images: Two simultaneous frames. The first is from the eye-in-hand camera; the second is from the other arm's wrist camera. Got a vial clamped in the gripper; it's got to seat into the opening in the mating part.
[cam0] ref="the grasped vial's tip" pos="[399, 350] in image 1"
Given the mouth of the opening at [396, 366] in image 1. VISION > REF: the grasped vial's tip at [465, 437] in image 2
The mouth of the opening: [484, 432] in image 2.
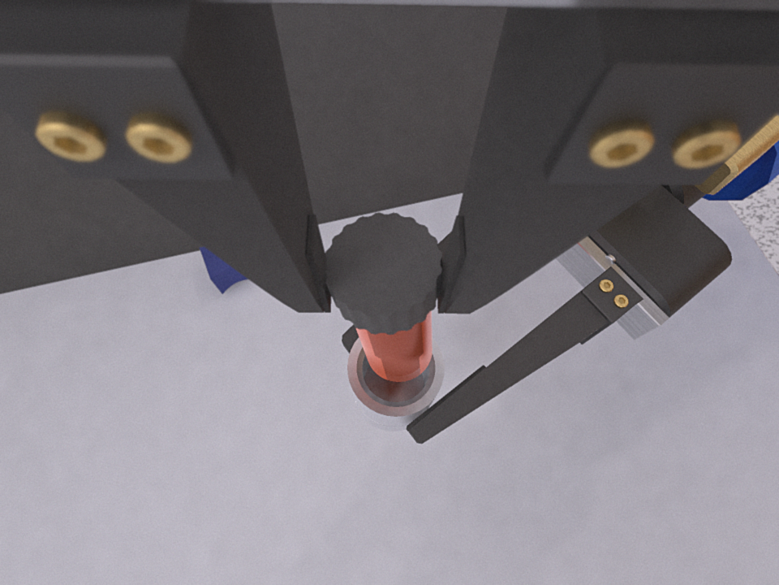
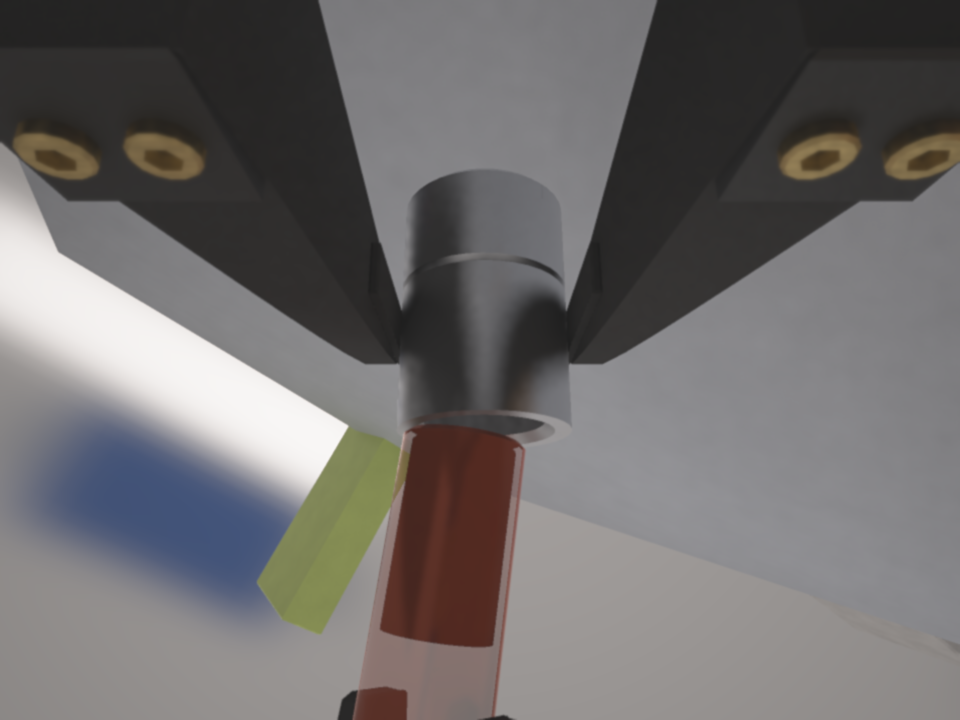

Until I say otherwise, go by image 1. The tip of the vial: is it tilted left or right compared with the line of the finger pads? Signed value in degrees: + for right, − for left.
6
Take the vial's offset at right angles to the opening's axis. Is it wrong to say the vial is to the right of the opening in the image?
No
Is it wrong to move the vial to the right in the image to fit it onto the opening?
Yes
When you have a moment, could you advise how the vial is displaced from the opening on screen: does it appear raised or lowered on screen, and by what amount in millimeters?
Raised, 5.6 mm
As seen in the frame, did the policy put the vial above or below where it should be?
Above
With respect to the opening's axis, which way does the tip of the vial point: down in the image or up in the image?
Down
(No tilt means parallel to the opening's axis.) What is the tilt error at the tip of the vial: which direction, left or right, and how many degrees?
Right, 6°
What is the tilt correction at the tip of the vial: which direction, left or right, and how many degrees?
Left, 6°
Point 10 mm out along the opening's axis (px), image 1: [396, 360]
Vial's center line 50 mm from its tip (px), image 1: [387, 288]
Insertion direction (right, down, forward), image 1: [-0.02, 0.36, 0.93]
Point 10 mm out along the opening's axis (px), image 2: [484, 481]
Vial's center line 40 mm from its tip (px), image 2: [432, 660]
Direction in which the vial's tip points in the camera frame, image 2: [0.14, -0.94, 0.31]
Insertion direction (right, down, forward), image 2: [0.00, -0.94, 0.33]
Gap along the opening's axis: 2.1 mm
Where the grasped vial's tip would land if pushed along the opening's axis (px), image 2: [465, 427]
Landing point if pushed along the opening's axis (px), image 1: [399, 352]
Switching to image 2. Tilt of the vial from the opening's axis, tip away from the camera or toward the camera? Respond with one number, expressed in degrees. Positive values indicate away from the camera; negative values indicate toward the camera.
-1
